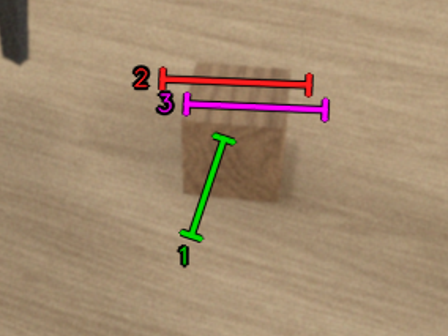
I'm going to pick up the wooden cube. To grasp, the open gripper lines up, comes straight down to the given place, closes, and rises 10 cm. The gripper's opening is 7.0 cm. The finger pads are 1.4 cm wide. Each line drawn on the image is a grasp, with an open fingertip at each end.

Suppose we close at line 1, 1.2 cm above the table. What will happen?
A finger hits the wooden cube on the way in.
